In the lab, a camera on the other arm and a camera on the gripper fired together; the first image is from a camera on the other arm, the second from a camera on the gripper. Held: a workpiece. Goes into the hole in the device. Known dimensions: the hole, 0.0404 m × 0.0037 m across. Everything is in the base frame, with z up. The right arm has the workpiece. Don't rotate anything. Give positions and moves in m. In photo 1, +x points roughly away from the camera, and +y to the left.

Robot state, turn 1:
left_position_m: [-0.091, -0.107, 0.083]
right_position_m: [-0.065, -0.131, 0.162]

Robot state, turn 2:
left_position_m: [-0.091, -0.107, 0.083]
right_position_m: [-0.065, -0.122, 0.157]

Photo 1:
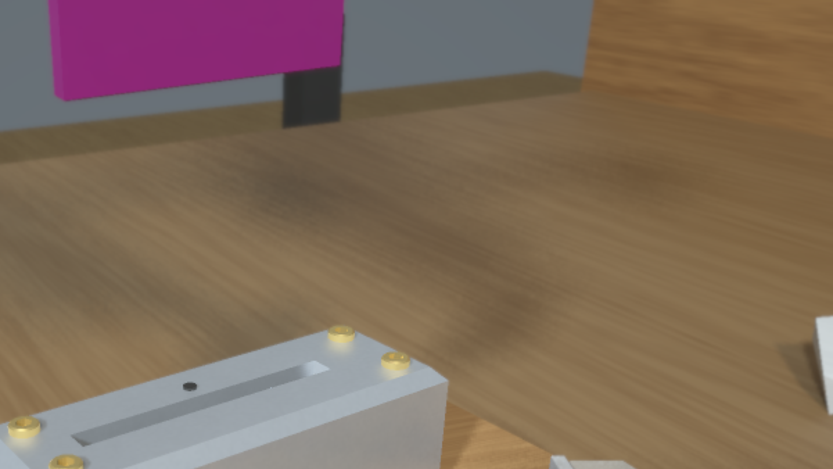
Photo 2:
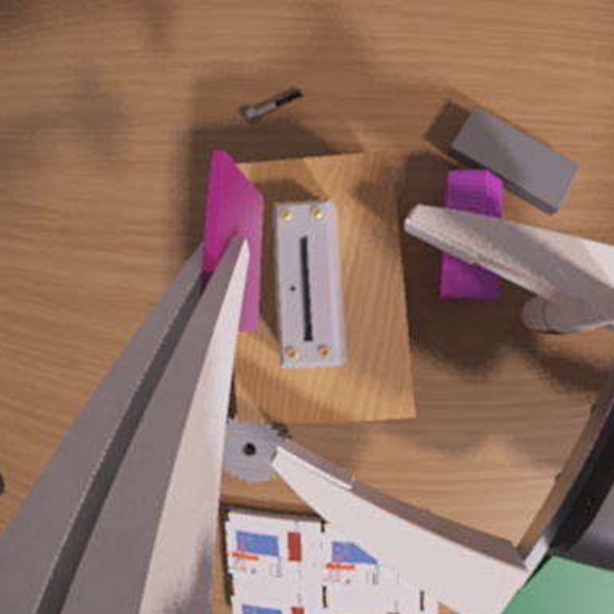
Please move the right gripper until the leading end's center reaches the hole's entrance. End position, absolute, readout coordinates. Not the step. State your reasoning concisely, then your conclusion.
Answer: Now at [-0.065, -0.122, 0.157]
Move by [-0.008, 0.001, -0.041]
x: -0.065 - 0.008 = -0.073
y: -0.122 + 0.001 = -0.121
z: 0.157 - 0.041 = 0.116
Answer: [-0.073, -0.121, 0.116]
